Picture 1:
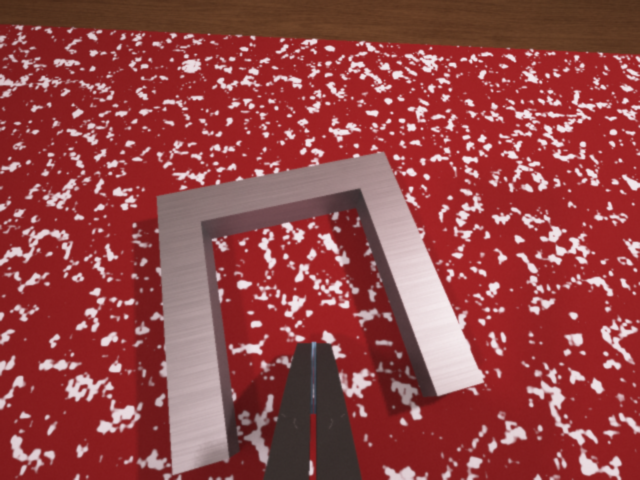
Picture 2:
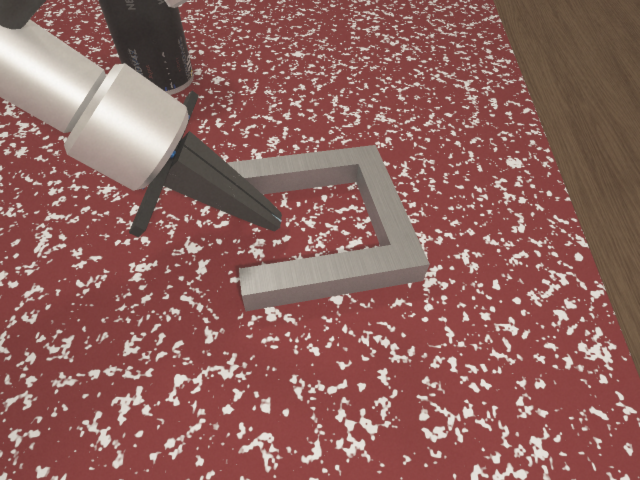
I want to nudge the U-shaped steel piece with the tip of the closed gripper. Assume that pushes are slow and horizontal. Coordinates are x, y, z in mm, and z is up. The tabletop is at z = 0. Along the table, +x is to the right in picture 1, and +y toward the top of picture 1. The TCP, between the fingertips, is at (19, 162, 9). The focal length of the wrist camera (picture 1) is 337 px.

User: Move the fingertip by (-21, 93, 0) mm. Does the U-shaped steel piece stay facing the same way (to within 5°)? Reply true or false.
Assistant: true
